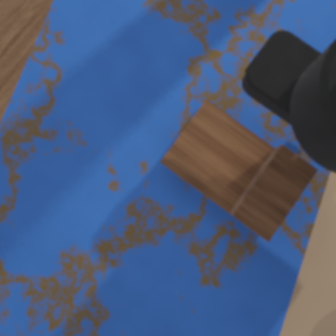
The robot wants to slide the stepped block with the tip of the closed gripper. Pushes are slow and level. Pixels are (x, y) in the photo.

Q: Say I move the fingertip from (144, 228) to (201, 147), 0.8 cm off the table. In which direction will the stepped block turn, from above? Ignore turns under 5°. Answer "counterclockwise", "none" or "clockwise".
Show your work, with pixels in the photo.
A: In the photo, it goes mostly up.
The center of mass is at (251, 178).
The push's line passes left of the center of mass.
Pushing up, left of the center of mass, turns it clockwise.
Answer: clockwise
